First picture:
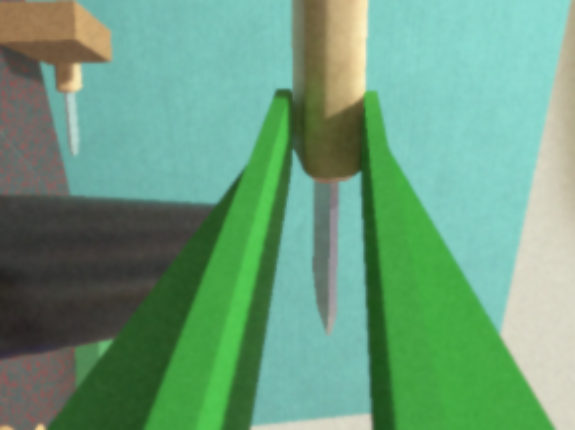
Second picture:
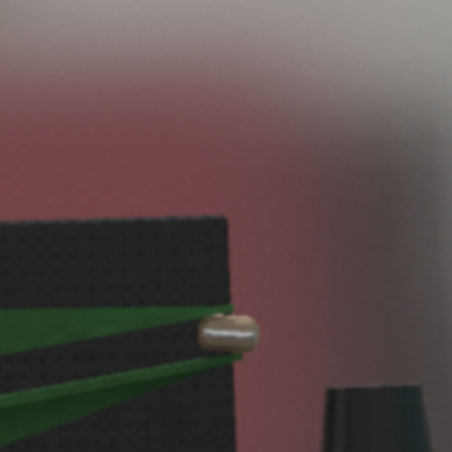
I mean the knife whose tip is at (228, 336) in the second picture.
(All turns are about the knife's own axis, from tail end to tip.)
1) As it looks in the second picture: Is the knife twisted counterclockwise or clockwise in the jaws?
Clockwise
